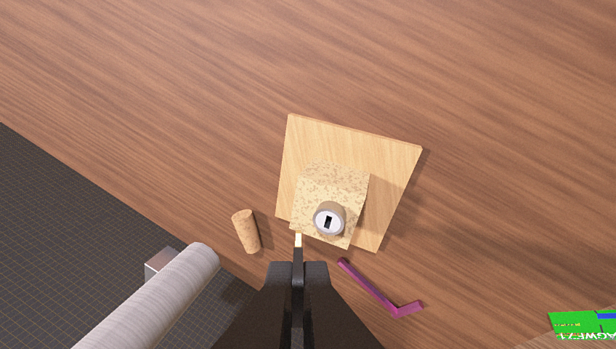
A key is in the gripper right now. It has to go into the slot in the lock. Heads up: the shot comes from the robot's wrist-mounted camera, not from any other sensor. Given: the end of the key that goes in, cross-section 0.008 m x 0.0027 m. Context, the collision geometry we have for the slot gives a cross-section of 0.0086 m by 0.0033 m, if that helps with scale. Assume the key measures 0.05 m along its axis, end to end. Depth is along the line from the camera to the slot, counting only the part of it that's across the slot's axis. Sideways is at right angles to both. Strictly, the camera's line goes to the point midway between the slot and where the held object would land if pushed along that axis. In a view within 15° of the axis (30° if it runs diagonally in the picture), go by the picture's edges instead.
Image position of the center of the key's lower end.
(298, 231)
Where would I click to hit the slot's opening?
(327, 222)
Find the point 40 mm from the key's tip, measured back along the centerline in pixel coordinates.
(297, 287)
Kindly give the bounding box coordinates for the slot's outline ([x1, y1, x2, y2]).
[323, 215, 332, 229]
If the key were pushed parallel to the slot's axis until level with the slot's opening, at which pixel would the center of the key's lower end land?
(302, 223)
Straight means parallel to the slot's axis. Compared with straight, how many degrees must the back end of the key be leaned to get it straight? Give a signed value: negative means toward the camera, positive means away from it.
+17°
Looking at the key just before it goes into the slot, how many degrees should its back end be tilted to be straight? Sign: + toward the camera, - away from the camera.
-17°
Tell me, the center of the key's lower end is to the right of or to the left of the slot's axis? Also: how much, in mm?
Left, 12 mm
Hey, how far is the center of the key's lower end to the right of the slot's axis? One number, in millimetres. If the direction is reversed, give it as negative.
-12
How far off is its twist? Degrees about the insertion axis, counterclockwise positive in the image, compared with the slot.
+11
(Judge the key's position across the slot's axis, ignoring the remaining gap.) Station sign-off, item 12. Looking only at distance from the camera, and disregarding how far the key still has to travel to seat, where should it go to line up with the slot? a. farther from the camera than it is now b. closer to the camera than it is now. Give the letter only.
b
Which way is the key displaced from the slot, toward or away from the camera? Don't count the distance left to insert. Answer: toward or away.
away
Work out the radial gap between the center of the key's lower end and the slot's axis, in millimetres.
15 mm
